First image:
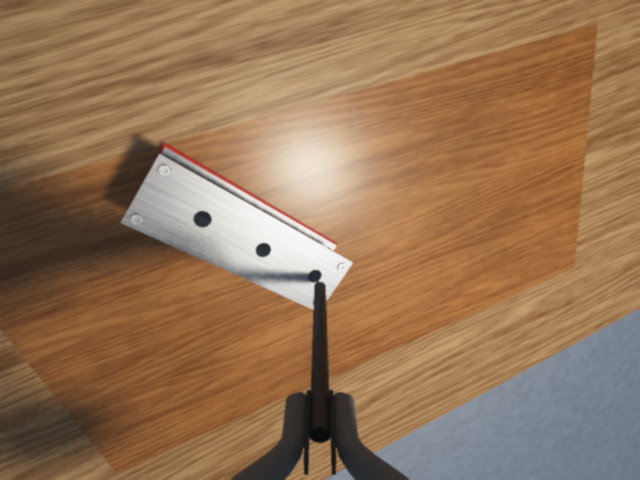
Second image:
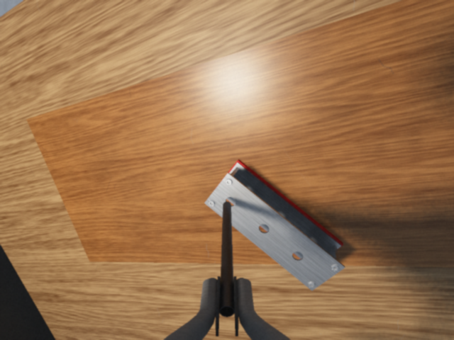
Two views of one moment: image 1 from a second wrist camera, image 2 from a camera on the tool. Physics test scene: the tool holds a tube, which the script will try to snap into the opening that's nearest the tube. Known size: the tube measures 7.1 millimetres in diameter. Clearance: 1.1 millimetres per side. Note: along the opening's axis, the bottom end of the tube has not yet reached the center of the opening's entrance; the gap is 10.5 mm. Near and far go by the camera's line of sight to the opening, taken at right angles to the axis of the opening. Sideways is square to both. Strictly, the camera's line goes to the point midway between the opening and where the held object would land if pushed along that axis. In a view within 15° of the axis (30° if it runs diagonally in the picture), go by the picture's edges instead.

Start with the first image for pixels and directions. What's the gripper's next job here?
Swing the tube's tail end 15° right and 10° away from the camera, pivoting on its leading end. Shift the tube 0.9 mm right and 1.6 mm toward the camera. Then guide it straight in.
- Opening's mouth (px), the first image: (314, 276)
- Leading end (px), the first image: (319, 286)
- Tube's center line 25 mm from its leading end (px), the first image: (319, 309)
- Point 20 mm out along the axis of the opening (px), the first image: (325, 291)
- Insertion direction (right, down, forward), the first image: [-0.31, -0.35, 0.89]
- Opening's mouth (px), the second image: (230, 201)
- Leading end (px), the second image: (227, 205)
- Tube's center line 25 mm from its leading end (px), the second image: (227, 221)
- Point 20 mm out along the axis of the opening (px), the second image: (223, 212)
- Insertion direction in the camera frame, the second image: [0.31, -0.32, 0.89]
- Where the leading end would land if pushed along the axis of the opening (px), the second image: (230, 199)
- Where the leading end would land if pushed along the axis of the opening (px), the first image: (314, 278)
